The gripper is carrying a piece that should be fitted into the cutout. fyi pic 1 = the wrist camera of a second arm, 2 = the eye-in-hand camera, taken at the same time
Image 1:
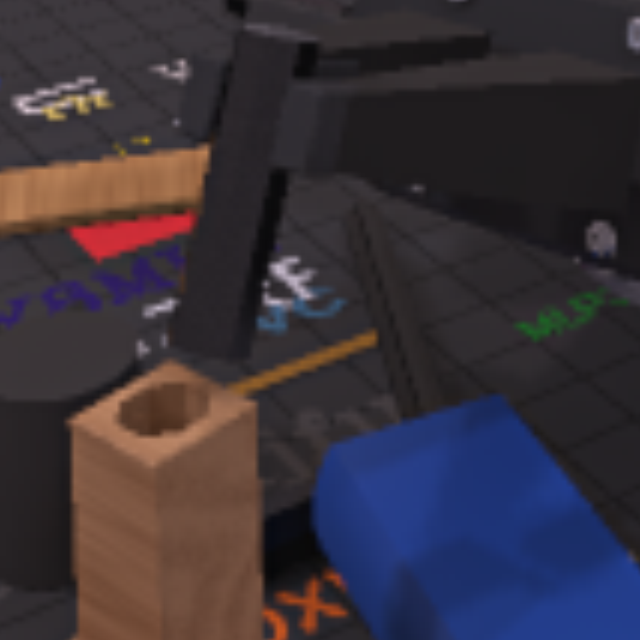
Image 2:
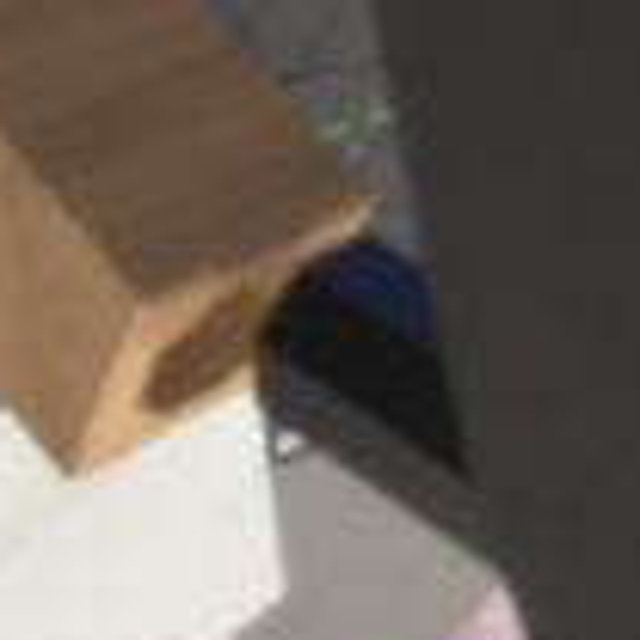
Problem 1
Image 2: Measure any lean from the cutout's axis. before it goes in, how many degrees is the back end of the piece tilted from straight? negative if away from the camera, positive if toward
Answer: +18°
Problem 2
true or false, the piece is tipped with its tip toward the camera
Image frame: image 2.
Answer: false
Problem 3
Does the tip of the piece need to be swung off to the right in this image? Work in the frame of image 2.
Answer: Yes.
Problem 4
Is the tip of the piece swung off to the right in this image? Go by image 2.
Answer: No.
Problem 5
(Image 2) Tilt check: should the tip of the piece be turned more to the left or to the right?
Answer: right
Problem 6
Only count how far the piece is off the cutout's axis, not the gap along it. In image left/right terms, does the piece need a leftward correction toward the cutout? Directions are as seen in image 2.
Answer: Yes
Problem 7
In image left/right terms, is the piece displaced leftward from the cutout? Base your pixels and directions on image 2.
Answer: No
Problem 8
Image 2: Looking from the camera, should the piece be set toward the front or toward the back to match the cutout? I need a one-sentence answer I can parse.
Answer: It should be set toward the back.
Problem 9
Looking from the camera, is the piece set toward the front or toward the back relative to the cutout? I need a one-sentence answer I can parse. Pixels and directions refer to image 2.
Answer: It is set toward the front.
